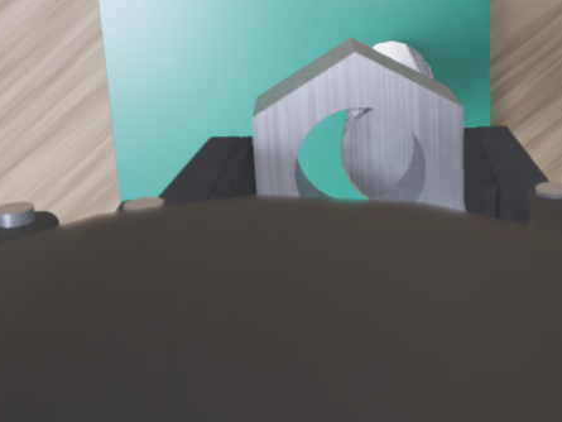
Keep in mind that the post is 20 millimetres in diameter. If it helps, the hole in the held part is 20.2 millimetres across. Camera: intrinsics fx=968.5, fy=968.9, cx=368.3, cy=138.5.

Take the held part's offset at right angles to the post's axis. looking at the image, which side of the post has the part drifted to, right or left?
left

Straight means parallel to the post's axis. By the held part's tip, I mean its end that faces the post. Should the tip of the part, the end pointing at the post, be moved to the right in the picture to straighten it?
Yes

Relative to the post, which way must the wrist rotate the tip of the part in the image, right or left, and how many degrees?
Right, 4 degrees

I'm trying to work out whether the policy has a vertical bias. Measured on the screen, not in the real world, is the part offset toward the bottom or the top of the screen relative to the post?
Top
